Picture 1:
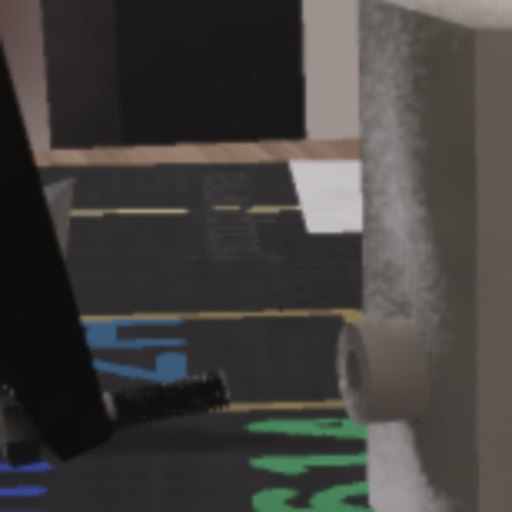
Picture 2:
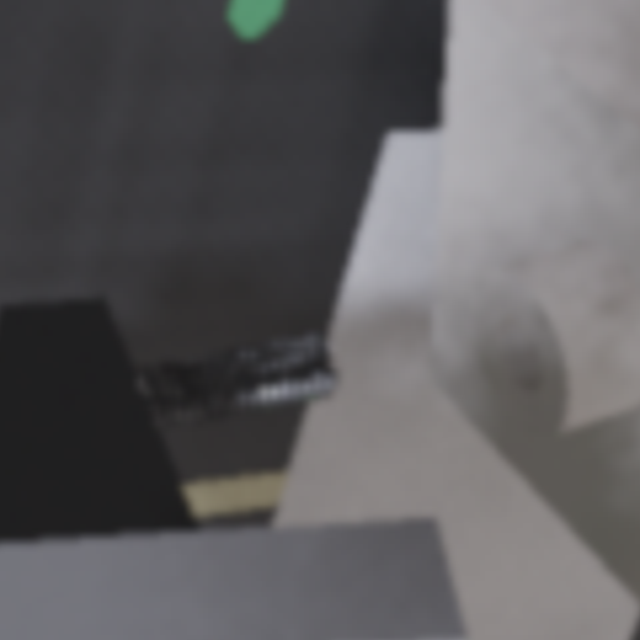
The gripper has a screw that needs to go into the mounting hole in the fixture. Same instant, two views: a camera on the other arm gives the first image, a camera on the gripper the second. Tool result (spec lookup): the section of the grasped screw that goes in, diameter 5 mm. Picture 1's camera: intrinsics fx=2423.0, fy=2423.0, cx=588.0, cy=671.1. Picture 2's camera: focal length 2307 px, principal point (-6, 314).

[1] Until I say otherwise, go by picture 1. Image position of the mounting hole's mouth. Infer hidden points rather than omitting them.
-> (353, 374)
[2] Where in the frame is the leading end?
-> (224, 388)
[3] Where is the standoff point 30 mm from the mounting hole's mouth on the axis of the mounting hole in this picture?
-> (118, 397)
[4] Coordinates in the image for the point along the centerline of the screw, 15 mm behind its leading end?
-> (106, 412)
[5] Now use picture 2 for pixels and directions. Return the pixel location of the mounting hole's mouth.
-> (518, 353)
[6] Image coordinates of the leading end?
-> (325, 364)
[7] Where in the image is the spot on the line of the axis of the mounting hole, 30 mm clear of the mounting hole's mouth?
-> (156, 478)
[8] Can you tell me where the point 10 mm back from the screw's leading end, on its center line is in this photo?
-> (194, 389)
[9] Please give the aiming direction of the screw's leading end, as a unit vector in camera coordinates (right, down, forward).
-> [0.96, -0.17, 0.21]
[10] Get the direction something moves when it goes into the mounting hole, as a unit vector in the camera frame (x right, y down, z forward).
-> [0.92, -0.29, 0.27]
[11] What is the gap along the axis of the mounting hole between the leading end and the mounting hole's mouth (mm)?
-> 15.7
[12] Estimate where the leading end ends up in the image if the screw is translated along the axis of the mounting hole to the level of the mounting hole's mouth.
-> (512, 302)
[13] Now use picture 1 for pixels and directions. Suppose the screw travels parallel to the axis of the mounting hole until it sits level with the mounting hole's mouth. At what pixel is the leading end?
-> (344, 377)
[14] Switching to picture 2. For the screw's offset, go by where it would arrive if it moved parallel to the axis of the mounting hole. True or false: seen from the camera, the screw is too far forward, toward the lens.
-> True
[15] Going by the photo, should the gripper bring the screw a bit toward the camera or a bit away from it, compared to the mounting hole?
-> A bit away from the camera, 1.8 mm.
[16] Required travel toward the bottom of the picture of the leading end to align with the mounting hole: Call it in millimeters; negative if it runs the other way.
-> 3.8
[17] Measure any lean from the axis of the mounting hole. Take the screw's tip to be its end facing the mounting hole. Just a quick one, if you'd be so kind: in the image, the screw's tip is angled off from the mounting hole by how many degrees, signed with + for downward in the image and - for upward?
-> +7°
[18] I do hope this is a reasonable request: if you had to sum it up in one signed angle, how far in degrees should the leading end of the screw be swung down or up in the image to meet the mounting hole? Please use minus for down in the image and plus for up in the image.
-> +7°
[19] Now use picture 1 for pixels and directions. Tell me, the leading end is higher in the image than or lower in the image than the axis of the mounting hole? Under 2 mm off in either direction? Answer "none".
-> none
